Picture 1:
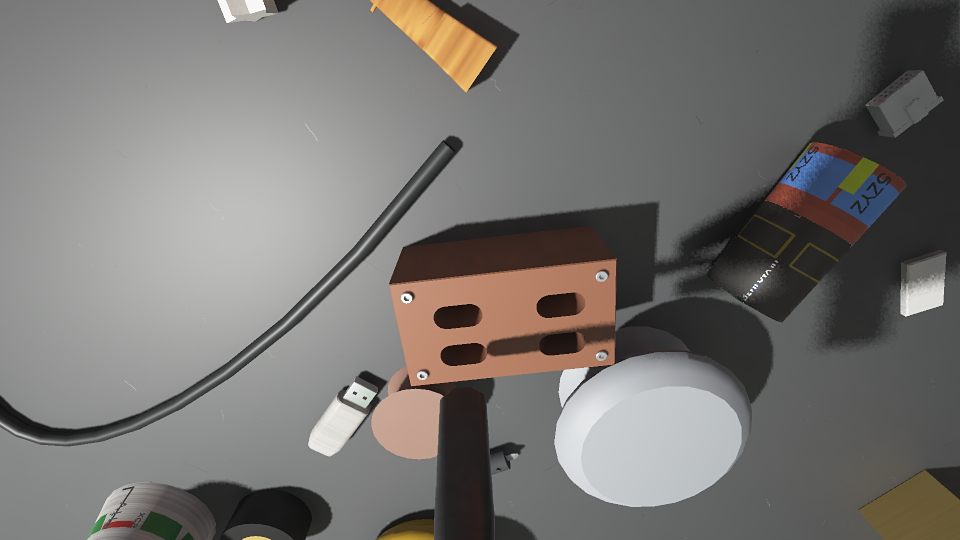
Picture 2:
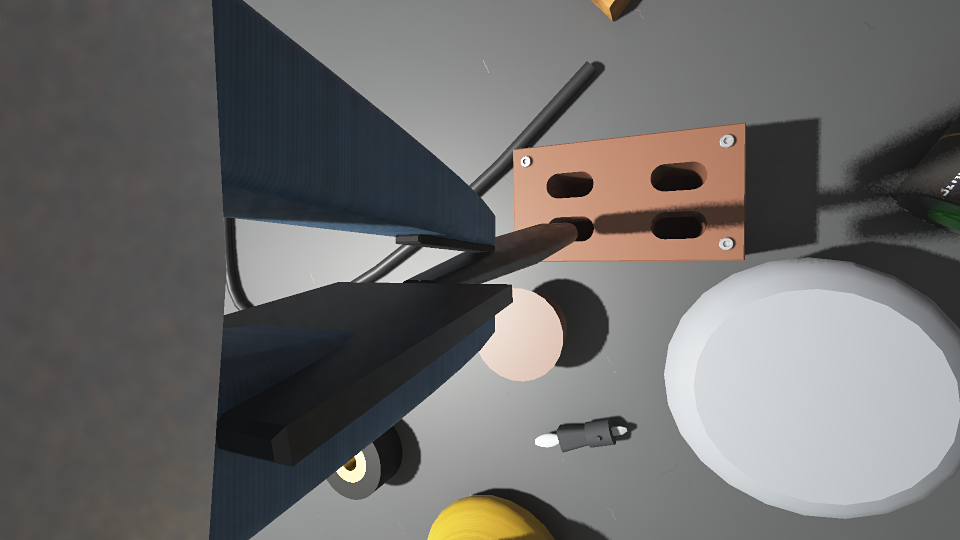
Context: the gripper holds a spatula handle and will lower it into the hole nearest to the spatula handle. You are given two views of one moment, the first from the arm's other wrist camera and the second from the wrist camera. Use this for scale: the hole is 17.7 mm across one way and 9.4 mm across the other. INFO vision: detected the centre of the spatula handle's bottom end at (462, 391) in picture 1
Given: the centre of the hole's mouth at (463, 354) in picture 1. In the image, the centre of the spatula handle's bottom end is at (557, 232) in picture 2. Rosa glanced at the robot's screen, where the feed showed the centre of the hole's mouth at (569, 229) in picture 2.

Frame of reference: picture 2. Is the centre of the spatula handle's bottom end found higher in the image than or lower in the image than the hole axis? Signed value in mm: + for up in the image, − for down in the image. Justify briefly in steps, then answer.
Leading end at (557, 232), hole at (569, 229)
Gap along the axis ≈ 19.0 mm
Pushed straight in, it lands at (569, 234)
Its miss has a component of 4.7 px down in the image
Scale that way ≈ 2.67 px/mm
Offset = 4.7 / 2.67 = 1.8 mm
Answer: -1.8
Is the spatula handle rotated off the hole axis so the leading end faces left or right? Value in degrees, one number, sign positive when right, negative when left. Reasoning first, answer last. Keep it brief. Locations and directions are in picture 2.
Leading end at (557, 232)
50 mm back along its center line: (507, 253)
If it were straight, that would be at (505, 227)
The difference has a component of 1.4 px right
At about 4.04 px/mm, that's 1.4 / 4.04 = 0.3 mm
Its tail end leans asin(0.3 / 50) = 0° that way
Answer: 0
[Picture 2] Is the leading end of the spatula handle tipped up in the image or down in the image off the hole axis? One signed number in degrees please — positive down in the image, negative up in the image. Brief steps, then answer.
Leading end at (557, 232)
50 mm back along its center line: (507, 253)
If it were straight, that would be at (505, 227)
The difference has a component of 26.2 px down in the image
At about 4.31 px/mm, that's 26.2 / 4.31 = 6.1 mm
Its tail end leans asin(6.1 / 50) = 7° that way, so its leading end points up in the image
Answer: -7
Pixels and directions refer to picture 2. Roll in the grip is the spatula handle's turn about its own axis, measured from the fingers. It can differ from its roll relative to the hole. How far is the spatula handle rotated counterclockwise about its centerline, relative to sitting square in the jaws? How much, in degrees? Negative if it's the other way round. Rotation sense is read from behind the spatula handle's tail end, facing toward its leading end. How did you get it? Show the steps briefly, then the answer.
Across its leading end, its midline runs from (556, 226) to (557, 239)
Square in the fingers, that would run from (556, 226) to (557, 239)
So it's rolled about 0°
Answer: 0
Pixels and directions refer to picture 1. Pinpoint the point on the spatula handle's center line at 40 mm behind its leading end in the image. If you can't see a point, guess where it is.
(464, 507)
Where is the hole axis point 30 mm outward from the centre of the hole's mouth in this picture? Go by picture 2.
(549, 226)
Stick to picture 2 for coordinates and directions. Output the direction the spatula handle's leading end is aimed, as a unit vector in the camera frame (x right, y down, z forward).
[0.39, -0.18, 0.90]
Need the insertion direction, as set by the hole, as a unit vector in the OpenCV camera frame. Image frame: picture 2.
[0.40, -0.06, 0.92]
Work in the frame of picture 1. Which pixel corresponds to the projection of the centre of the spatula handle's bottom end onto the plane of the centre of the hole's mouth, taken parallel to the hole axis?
(463, 358)
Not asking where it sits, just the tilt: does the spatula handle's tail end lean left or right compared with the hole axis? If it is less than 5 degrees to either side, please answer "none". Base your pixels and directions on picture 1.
none
